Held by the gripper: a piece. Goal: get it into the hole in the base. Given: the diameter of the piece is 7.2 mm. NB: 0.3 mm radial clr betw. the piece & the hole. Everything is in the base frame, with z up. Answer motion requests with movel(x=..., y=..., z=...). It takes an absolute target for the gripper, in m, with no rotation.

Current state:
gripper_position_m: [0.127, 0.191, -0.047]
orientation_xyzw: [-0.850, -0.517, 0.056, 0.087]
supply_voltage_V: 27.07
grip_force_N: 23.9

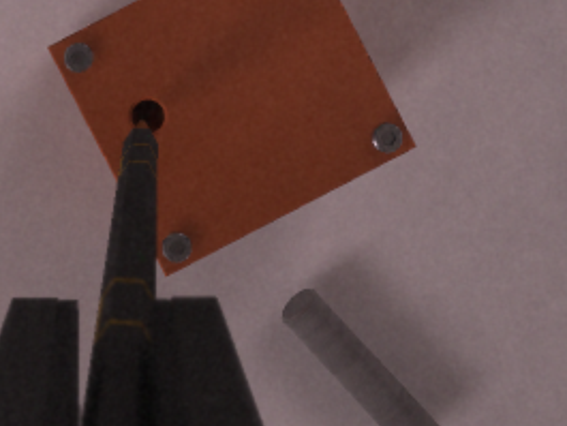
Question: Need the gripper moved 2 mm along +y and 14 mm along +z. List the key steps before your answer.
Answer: Now at [0.127, 0.191, -0.047]
Move by [0.000, 0.002, 0.014]
x: 0.127 + 0.000 = 0.127
y: 0.191 + 0.002 = 0.193
z: -0.047 + 0.014 = -0.033
Final answer: movel(x=0.127, y=0.193, z=-0.033)
